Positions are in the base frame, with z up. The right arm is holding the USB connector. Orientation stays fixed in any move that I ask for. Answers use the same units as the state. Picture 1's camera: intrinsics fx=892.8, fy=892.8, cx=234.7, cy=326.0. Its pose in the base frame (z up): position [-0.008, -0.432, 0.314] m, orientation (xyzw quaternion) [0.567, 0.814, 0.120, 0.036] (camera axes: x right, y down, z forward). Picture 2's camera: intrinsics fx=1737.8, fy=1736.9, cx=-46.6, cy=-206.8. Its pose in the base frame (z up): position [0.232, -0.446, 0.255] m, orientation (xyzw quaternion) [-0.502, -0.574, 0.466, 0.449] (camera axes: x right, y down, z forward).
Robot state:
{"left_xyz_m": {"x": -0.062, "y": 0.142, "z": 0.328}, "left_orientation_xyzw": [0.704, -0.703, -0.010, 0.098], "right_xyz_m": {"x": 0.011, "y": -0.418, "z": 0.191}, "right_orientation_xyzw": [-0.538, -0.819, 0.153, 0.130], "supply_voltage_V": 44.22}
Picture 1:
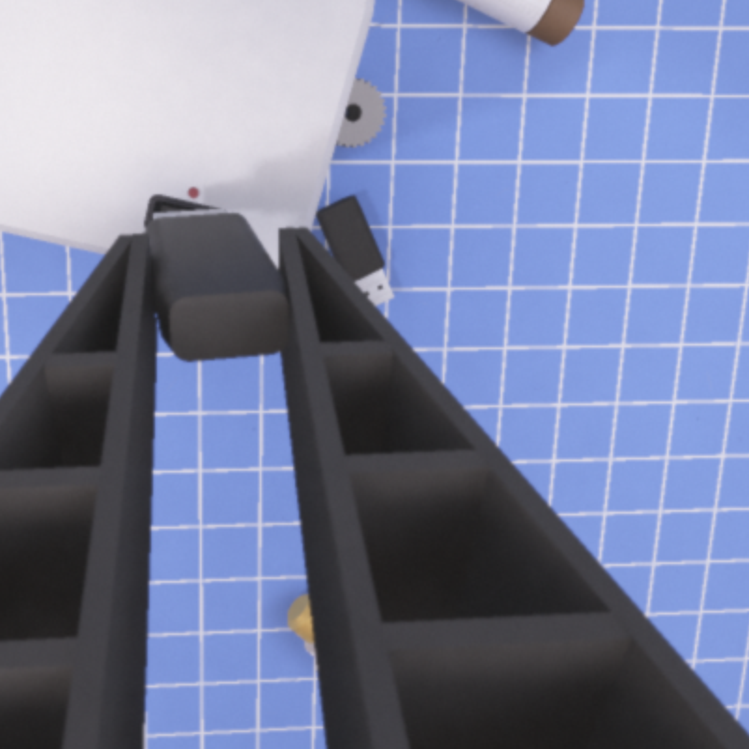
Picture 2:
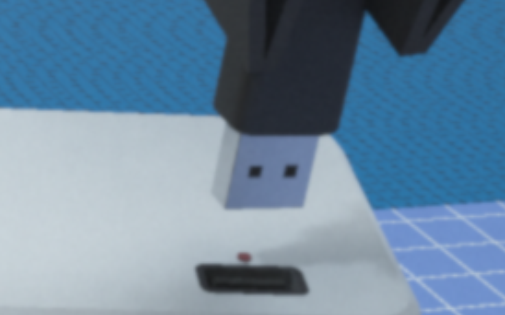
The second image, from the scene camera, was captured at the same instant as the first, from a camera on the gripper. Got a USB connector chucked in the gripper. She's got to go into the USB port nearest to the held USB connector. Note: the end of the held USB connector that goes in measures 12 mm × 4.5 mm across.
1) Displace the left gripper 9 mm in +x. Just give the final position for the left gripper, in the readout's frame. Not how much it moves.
{"x": -0.053, "y": 0.142, "z": 0.328}
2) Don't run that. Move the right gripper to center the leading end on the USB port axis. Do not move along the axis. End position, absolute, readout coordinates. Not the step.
{"x": 0.013, "y": -0.418, "z": 0.191}
